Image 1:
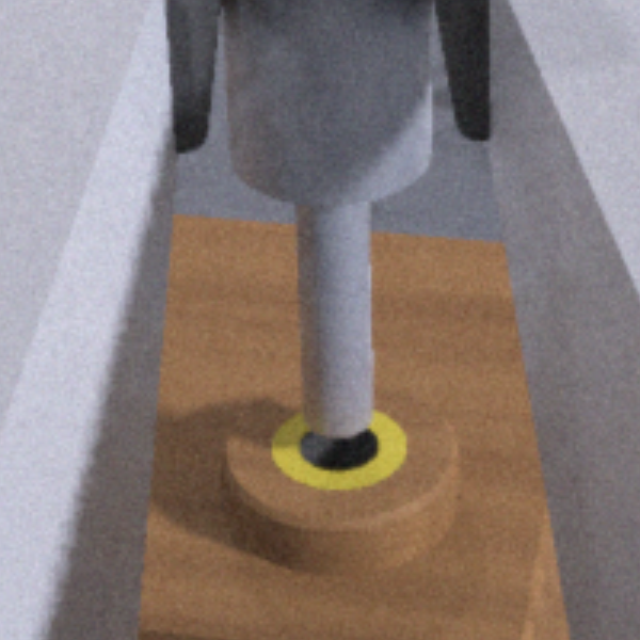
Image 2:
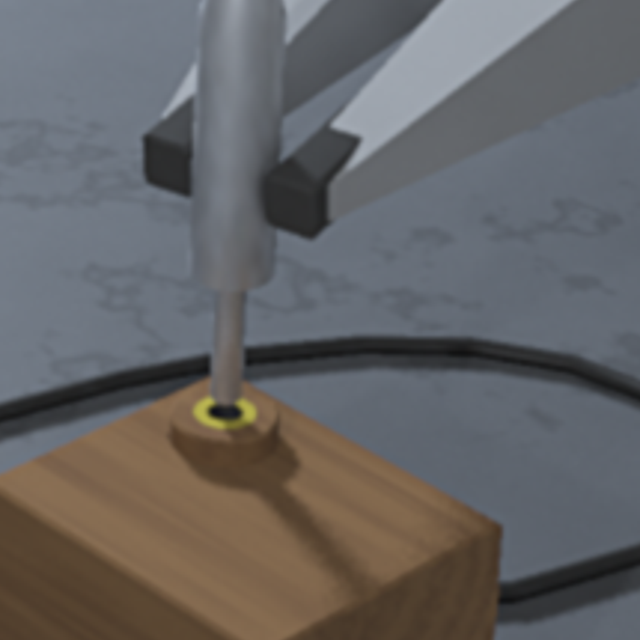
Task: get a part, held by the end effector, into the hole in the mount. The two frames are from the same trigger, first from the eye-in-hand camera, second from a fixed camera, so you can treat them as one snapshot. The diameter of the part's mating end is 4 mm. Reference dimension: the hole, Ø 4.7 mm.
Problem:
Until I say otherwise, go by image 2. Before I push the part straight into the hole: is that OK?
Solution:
Yes. It's lined up and straight, so push it straight in.
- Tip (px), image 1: [338, 423]
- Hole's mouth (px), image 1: [339, 446]
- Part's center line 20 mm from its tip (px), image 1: [329, 120]
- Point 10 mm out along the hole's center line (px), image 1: [334, 302]
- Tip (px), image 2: [225, 400]
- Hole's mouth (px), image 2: [225, 412]
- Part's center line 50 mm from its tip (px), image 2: [242, 31]
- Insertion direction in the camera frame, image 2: [-0.04, 0.95, 0.30]
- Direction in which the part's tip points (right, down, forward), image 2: [-0.04, 0.95, 0.30]
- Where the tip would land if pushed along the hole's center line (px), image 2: [225, 412]
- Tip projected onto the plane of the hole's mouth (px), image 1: [339, 447]
